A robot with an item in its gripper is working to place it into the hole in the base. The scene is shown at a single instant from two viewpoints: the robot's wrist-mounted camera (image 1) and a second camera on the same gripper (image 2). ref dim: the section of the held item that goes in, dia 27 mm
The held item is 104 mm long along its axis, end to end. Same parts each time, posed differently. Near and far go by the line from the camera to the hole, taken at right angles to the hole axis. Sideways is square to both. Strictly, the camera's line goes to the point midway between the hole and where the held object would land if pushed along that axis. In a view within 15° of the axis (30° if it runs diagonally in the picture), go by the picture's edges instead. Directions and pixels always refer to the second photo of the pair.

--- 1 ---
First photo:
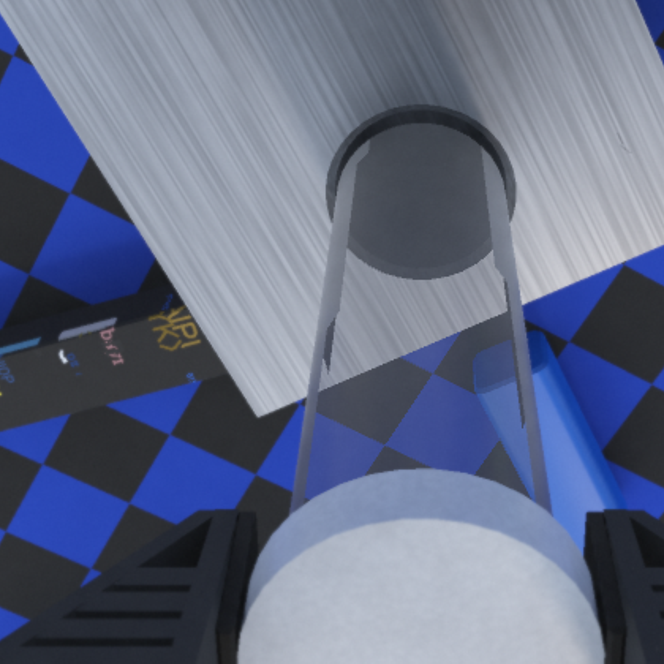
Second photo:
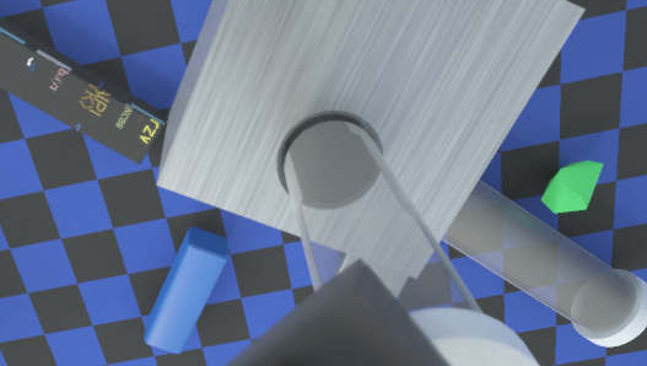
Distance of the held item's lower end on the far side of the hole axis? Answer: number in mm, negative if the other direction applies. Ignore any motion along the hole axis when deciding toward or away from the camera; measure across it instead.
0
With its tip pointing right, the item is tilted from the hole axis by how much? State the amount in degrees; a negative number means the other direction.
0.0
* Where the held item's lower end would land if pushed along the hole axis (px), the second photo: (329, 161)
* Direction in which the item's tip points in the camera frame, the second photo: [0.00, -0.45, 0.89]

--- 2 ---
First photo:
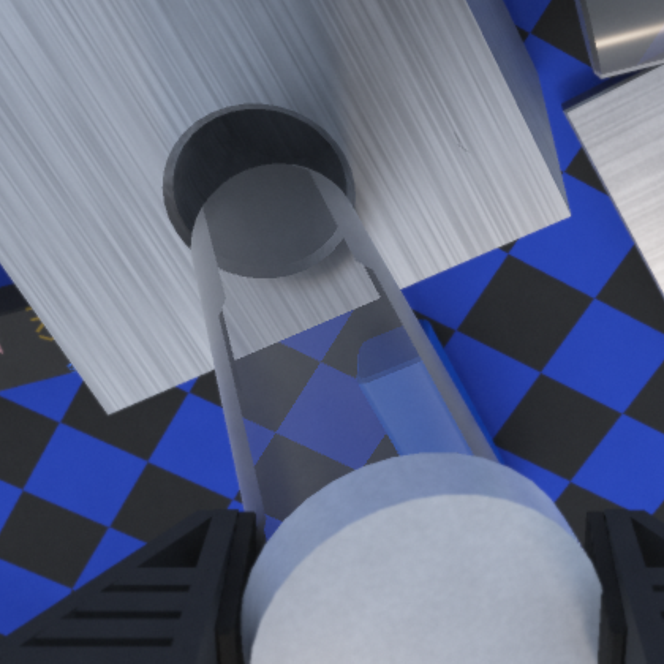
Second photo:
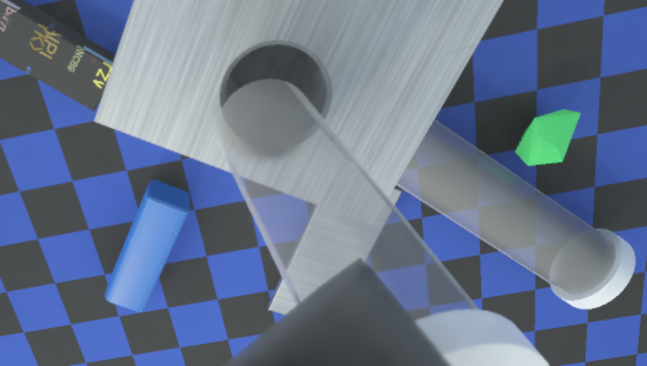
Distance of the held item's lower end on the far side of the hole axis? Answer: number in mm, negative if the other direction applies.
+6
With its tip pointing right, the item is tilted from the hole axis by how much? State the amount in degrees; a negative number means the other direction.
-11.8
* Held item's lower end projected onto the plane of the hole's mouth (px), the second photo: (262, 120)
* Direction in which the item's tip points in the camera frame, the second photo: [-0.21, -0.55, 0.81]

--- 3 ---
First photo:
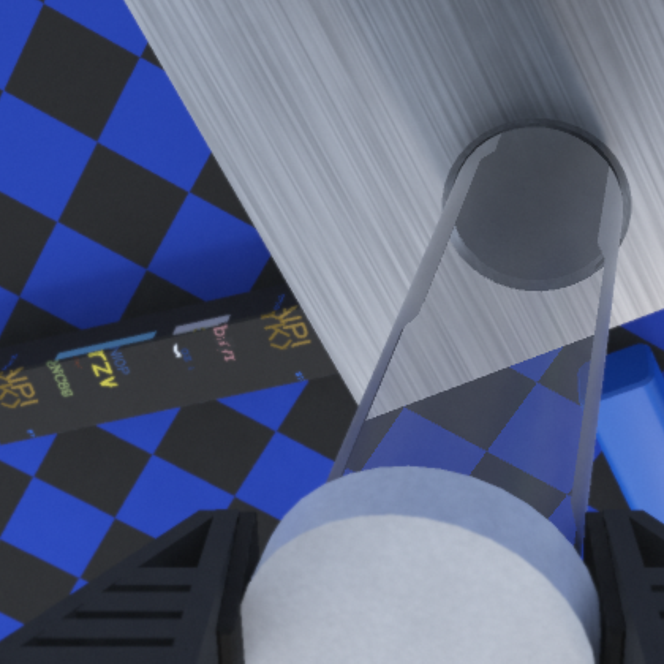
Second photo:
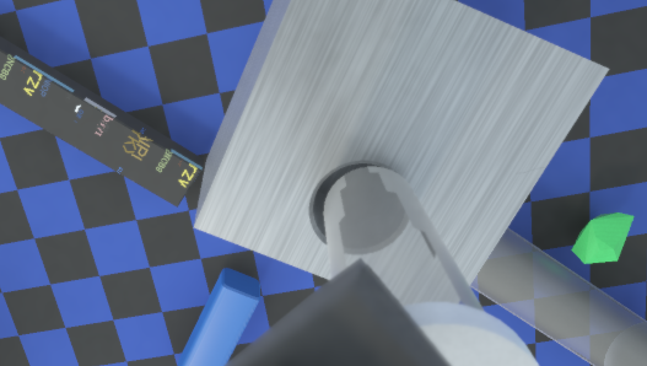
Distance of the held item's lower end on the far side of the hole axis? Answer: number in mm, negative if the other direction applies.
-1
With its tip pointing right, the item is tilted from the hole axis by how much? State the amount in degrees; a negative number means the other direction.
+1.7
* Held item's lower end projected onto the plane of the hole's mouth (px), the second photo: (367, 204)
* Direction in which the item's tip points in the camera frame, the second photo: [0.12, -0.32, 0.94]
